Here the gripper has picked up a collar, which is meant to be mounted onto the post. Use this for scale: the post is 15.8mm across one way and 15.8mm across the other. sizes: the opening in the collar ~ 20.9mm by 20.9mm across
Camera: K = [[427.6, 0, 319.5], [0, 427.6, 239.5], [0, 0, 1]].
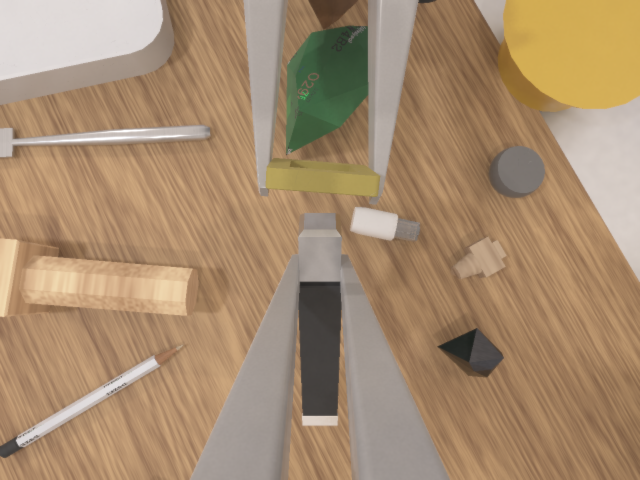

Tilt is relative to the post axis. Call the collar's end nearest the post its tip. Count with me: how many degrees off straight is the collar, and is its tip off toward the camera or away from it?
18.6 degrees, toward the camera.
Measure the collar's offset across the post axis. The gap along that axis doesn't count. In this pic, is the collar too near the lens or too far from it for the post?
Too near
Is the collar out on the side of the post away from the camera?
No
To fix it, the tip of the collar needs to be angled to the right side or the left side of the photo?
It needs to be angled to the right side.
